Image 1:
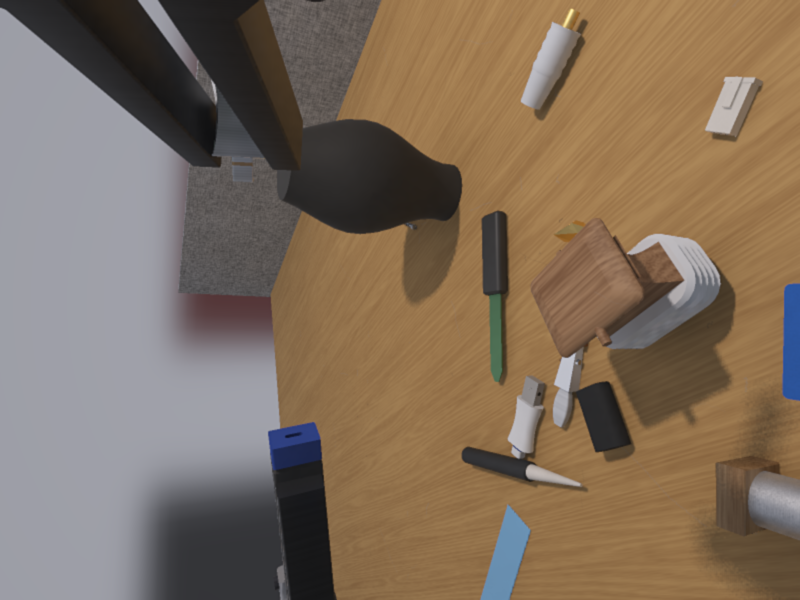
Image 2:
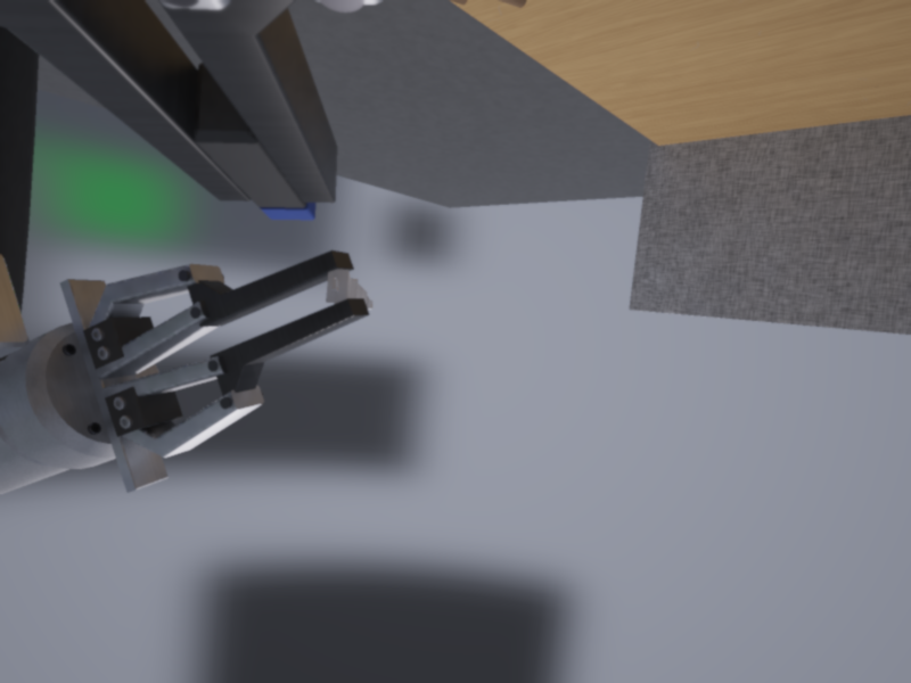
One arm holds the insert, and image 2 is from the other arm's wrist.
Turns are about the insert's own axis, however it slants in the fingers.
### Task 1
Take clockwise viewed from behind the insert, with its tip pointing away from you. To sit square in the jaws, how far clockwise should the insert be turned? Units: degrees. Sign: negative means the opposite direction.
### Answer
23
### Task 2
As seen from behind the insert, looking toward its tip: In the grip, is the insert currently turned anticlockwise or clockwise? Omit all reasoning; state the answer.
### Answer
anticlockwise
